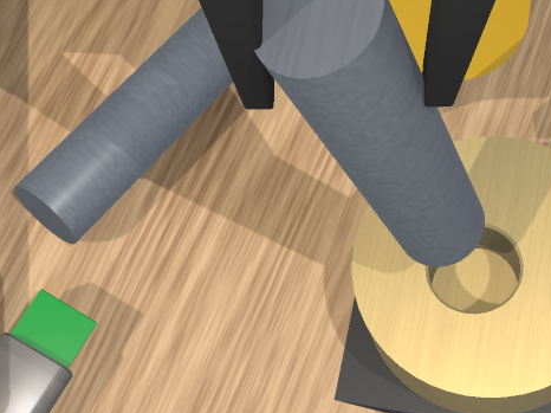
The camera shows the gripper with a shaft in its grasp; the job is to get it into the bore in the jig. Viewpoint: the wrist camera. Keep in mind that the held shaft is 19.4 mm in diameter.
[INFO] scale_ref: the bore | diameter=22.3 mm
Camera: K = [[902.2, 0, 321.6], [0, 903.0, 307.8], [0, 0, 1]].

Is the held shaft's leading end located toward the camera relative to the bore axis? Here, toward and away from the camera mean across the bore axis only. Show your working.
Tip at (440, 224), bore at (473, 267)
Gap along the axis ≈ 26.7 mm
Pushed straight in, it lands at (445, 264)
Its miss has a component of 5.0 px away from the camera
Scale that way ≈ 3.86 px/mm
Offset = 5.0 / 3.86 = 1.3 mm
So: no

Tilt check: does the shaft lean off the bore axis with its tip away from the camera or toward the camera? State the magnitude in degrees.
0°

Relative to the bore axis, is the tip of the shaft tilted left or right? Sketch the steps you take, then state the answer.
Tip at (440, 224)
50 mm back along its center line: (378, 120)
If it were straight, that would be at (427, 113)
The difference has a component of 49.4 px left
At about 6.03 px/mm, that's 49.4 / 6.03 = 8.2 mm
Its tail end leans asin(8.2 / 50) = 9° that way, so its tip points right
So: right

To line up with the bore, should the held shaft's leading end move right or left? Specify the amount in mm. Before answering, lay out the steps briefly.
Tip at (440, 224), bore at (473, 267)
Gap along the axis ≈ 26.7 mm
Pushed straight in, it lands at (445, 264)
Its miss has a component of 28.5 px left
Scale that way ≈ 4.13 px/mm
Offset = 28.5 / 4.13 = 6.9 mm
So: 6.9 mm right

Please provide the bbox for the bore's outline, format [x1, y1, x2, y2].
[428, 224, 520, 310]

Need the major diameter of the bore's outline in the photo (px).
92

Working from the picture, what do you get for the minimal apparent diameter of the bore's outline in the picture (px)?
86

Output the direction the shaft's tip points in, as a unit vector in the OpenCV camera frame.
[0.33, 0.26, 0.91]

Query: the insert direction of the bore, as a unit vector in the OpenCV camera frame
[0.17, 0.28, 0.95]

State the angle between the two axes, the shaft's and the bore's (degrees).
9
